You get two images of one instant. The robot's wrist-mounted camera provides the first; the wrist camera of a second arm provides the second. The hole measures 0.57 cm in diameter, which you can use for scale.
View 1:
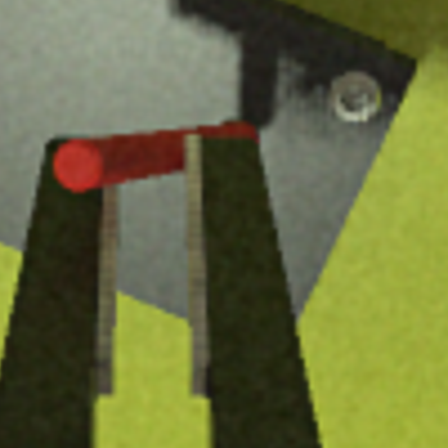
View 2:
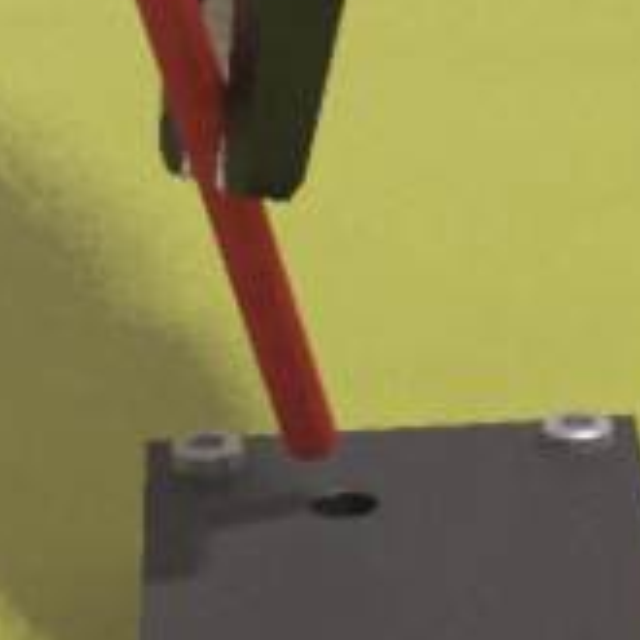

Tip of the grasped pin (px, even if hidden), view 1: (241,141)
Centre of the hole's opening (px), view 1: (236,141)
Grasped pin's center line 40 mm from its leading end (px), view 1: (112,160)
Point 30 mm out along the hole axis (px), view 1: (199,244)
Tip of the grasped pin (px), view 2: (313,446)
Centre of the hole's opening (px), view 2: (344,504)
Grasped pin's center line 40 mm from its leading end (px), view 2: (184,54)
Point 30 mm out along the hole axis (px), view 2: (330,159)
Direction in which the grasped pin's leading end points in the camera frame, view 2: [0.27, 0.66, 0.70]
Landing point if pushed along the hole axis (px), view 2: (316,503)
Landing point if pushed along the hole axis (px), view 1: (247,126)

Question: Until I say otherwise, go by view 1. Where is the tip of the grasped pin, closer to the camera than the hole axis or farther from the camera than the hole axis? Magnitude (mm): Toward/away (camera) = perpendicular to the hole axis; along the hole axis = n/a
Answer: Closer, 2 mm

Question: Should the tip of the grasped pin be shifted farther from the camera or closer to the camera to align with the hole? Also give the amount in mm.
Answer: Farther, 2 mm

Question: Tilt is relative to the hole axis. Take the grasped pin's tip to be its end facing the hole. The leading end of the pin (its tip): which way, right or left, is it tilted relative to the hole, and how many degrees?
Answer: Right, 16°

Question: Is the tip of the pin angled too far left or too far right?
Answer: Too far right

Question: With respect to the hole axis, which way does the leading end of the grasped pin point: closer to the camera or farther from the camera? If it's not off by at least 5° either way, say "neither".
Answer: Farther

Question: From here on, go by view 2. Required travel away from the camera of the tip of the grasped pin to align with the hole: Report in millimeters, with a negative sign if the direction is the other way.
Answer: 0
